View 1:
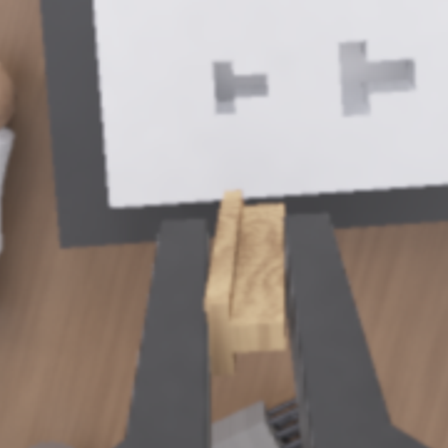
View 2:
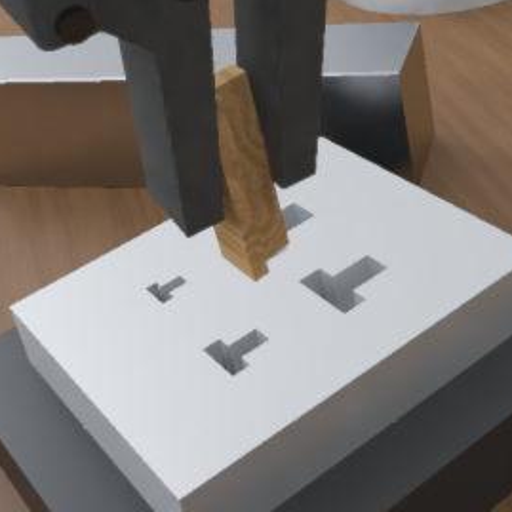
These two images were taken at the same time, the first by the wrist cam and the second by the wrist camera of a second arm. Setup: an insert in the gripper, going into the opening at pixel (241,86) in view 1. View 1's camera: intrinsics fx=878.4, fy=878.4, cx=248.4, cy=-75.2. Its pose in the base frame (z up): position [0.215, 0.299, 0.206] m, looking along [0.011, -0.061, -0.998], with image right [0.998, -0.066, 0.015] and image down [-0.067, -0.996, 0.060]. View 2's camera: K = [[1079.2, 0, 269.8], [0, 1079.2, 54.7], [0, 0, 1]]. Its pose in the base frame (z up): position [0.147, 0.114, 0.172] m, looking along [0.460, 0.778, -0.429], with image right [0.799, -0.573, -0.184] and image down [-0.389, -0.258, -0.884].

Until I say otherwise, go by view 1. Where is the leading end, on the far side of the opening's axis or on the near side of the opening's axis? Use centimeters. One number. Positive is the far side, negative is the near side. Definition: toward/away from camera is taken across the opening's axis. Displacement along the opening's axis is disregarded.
1.44

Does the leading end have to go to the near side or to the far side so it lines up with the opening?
near side

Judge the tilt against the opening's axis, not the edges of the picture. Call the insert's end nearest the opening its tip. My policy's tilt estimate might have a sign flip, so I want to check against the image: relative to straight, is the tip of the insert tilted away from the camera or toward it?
The tip is tilted toward the camera.

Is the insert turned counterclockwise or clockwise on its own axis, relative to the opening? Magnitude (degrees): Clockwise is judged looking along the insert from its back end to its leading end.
1° counterclockwise

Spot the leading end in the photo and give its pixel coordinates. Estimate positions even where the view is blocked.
(255, 216)

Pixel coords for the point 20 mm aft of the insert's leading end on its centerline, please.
(250, 280)

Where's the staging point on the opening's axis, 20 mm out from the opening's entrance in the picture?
(241, 115)

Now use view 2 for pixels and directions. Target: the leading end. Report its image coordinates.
(261, 253)

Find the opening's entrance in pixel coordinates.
(240, 348)

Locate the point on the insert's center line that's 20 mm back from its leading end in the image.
(234, 156)

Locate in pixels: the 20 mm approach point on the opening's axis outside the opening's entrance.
(218, 261)

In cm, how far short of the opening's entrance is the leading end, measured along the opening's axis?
2.81 cm

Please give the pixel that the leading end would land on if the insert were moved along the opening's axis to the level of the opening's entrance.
(291, 383)

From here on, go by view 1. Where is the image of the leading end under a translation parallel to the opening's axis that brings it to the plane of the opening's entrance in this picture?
(252, 159)

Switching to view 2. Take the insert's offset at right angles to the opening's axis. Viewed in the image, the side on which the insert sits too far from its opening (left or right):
Right

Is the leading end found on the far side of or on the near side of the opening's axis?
near side

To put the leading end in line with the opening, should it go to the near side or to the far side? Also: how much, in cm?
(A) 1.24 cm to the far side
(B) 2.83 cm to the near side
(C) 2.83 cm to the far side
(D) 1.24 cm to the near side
A
